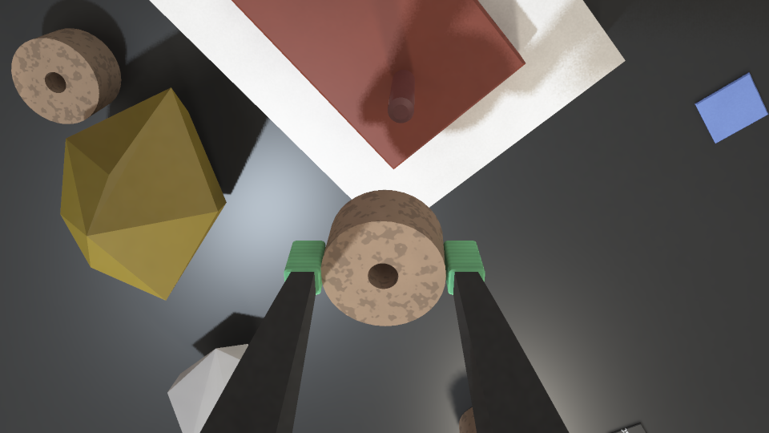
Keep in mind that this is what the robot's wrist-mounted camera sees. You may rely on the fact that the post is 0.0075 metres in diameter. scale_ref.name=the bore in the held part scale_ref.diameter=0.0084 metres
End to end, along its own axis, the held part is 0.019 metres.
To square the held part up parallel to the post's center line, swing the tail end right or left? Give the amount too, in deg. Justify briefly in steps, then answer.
Leading end at (386, 240)
10 mm back along its center line: (384, 258)
If it were straight, that would be at (384, 258)
The difference has a component of 0.2 px right
At about 3.49 px/mm, that's 0.2 / 3.49 = 0.1 mm
Its tail end leans asin(0.1 / 10) = 1° that way, so its leading end points left
Answer: left, 1°
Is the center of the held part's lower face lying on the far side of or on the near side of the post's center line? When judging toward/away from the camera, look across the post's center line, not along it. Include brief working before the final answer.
Leading end at (386, 240), post at (400, 112)
Gap along the axis ≈ 6.5 mm
Pushed straight on, it lands at (387, 229)
Its miss has a component of 117.9 px to the far side
Scale that way ≈ 3.09 px/mm
Offset = 117.9 / 3.09 = 38.2 mm
Answer: far side
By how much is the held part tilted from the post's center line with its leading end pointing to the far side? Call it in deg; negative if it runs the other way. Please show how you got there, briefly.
If it were straight, the held part would be seen about 31° from end-on
It's seen about 30° from end-on
Its tail end leans 31 - 30 = 1° to the near side, so its leading end points to the far side
Answer: +1
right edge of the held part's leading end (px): (442, 245)
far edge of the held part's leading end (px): (381, 286)
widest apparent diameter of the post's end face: 16 px
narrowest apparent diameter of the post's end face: 15 px
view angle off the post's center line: 19°
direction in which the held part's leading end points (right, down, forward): [0.05, -0.47, 0.88]
